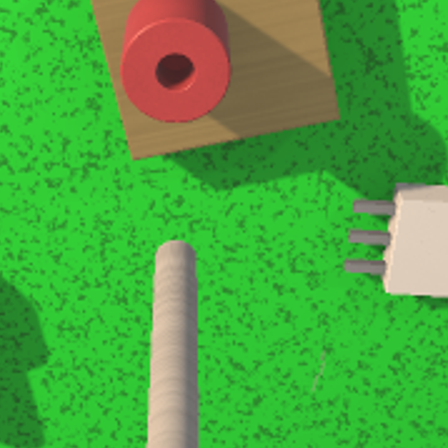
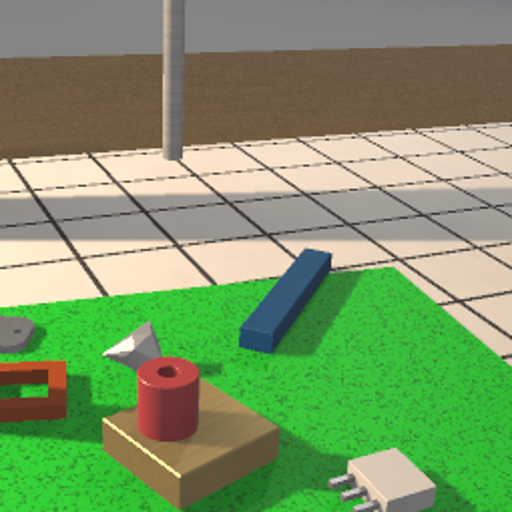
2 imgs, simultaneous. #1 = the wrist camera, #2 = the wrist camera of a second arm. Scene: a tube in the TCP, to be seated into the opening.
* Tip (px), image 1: (176, 258)
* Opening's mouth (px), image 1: (175, 72)
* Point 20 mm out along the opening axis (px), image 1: (174, 111)
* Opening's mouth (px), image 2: (168, 371)
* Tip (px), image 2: (172, 157)
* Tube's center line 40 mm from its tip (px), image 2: (174, 23)
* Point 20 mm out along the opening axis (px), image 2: (169, 321)
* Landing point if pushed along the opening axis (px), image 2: (170, 370)
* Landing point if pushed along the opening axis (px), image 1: (179, 71)
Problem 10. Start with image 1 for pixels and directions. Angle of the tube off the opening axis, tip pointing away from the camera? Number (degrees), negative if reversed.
0
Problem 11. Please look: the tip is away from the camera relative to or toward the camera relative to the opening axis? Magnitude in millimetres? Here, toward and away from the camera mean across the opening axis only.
Toward, 0.2 mm
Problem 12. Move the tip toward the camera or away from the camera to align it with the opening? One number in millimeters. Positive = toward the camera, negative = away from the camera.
-0.2
